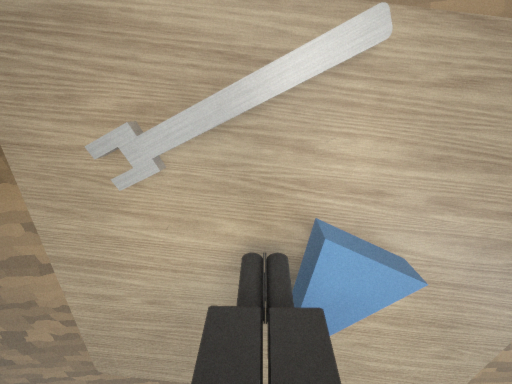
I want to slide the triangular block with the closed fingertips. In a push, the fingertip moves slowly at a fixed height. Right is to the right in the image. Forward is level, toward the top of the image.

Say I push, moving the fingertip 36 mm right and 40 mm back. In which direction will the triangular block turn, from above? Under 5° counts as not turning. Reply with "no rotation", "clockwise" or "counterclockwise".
counterclockwise

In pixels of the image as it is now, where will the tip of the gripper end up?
(313, 305)

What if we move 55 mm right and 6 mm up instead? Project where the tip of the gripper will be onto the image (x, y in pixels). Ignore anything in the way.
(354, 271)

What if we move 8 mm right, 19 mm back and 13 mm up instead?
(277, 299)
